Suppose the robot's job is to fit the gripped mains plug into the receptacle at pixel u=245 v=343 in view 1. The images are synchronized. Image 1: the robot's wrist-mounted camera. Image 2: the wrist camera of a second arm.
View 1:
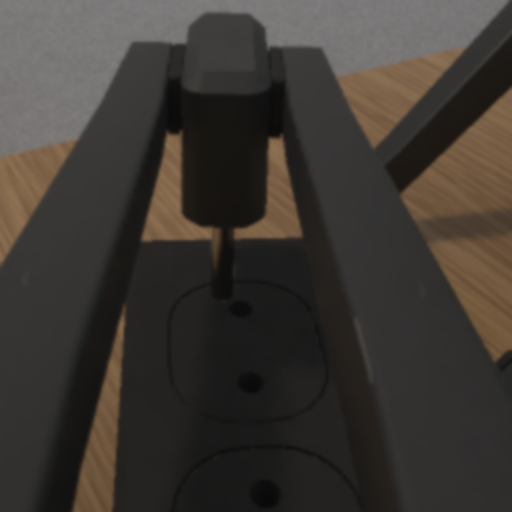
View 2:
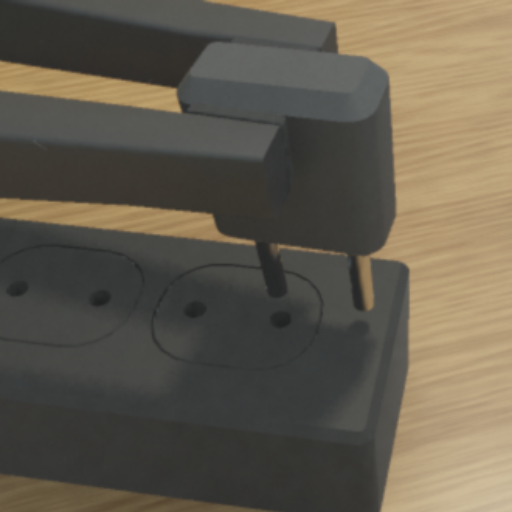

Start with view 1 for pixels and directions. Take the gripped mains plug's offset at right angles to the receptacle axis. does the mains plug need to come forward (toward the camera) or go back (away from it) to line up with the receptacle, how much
forward, 17.6 mm
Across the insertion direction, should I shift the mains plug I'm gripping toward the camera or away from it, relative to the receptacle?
I should shift it toward the camera.
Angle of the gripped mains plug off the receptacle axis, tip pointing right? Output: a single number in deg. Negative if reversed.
1
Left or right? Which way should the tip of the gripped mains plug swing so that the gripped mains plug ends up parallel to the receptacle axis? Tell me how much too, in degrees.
Left, 1°
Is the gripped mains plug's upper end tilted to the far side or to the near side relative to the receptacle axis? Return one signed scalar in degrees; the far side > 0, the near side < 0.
-2
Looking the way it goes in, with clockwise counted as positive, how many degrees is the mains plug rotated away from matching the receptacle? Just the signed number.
+5
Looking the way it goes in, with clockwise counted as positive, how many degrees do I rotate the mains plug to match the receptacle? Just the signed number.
-5
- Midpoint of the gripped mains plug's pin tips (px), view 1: [222, 262]
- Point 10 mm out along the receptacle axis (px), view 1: [247, 298]
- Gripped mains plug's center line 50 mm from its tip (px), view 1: [226, 43]
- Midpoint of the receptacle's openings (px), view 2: [237, 314]
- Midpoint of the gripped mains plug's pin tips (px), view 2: [320, 298]
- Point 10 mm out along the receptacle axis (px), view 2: [228, 281]
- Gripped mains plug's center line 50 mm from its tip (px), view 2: [280, 71]
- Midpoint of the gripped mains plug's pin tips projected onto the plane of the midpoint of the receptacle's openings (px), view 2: [322, 313]
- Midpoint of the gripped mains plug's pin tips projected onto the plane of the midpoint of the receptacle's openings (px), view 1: [222, 281]
